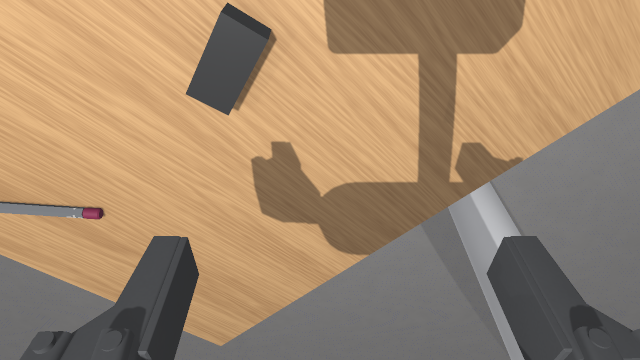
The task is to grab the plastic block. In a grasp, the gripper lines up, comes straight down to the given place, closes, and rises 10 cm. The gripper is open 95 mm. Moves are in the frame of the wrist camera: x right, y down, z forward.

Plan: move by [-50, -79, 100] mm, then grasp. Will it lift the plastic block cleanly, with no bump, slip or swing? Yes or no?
Yes

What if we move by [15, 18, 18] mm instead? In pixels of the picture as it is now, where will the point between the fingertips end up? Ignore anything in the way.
[382, 295]

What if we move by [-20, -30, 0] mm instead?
[282, 160]

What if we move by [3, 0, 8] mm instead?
[353, 251]

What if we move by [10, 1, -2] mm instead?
[378, 261]
